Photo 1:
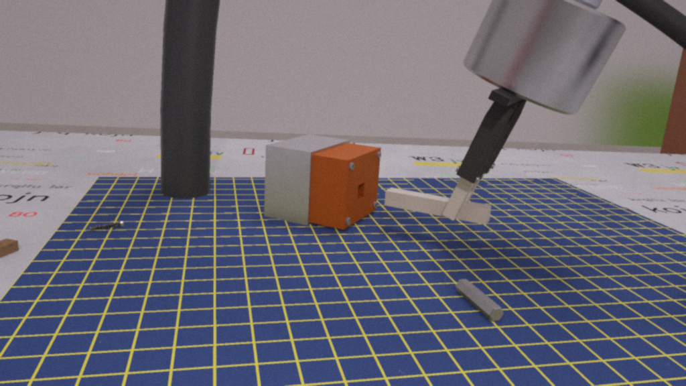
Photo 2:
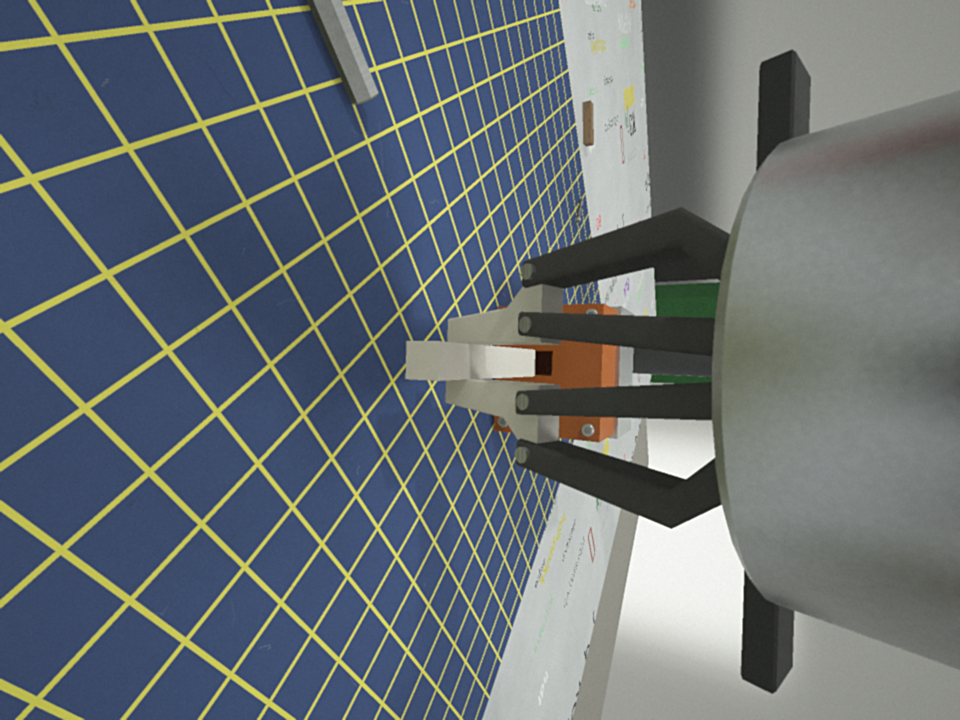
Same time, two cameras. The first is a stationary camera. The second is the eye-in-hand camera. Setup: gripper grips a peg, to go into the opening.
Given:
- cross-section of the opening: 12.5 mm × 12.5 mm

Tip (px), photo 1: [387, 196]
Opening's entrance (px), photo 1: [361, 191]
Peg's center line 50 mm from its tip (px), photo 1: [449, 207]
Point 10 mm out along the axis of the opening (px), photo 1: [372, 193]
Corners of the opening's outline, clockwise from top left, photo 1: [358, 185], [364, 182], [363, 197], [357, 200]
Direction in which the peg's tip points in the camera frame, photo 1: [-0.90, -0.17, 0.40]
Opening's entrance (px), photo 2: [539, 363]
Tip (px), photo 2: [522, 362]
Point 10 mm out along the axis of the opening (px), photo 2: [532, 363]
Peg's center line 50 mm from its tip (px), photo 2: [469, 361]
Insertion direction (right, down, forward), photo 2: [0.48, 0.01, 0.88]
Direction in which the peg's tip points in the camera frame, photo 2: [0.48, 0.01, 0.88]
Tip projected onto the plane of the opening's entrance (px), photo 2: [540, 363]
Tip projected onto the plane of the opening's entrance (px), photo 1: [361, 191]
